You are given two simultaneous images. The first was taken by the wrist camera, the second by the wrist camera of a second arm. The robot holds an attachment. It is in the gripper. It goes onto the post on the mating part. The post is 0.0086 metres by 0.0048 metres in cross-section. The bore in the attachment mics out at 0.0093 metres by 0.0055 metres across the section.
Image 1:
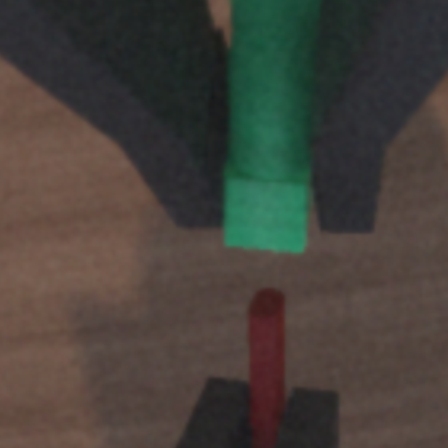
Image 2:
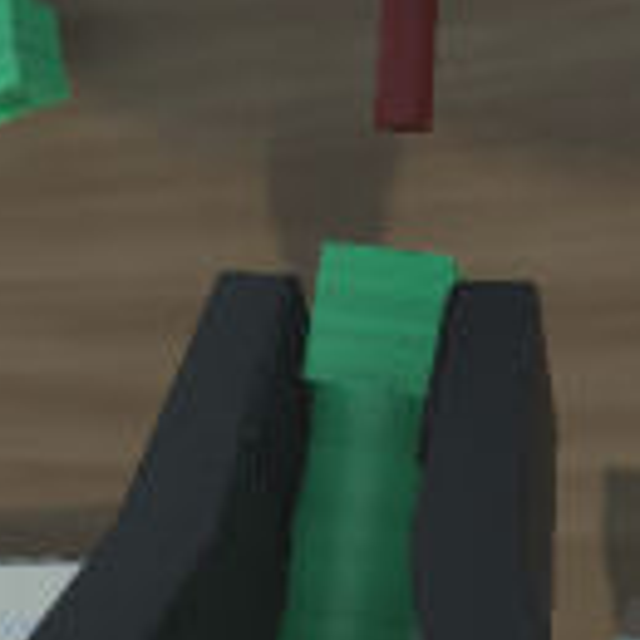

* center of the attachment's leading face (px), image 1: (269, 217)
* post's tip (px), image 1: (266, 302)
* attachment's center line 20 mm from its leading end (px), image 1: (273, 105)
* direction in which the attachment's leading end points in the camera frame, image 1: [-0.09, 0.81, 0.57]
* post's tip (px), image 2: (402, 127)
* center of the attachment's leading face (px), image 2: (404, 266)
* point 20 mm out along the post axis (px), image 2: (392, 348)
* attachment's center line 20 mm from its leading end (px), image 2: (373, 479)
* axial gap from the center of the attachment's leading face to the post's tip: 12.5 mm
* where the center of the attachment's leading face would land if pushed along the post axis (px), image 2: (410, 132)
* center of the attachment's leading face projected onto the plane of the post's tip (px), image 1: (271, 288)
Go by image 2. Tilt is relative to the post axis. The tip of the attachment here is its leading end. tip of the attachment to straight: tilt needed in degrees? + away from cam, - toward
-10°
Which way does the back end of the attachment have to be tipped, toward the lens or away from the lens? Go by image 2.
Away from the lens
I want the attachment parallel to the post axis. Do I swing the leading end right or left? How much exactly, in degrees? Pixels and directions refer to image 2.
6 deg left
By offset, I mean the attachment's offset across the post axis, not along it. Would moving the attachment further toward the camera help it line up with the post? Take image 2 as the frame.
Yes
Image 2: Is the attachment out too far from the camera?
Yes
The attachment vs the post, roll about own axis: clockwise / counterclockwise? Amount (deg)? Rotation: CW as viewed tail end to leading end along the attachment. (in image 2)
5 deg counterclockwise
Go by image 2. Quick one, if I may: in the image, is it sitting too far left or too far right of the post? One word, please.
right
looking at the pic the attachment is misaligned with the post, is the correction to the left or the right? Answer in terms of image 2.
to the left
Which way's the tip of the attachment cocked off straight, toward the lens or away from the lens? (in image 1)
Away
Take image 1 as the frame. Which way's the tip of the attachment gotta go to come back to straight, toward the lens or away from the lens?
Toward
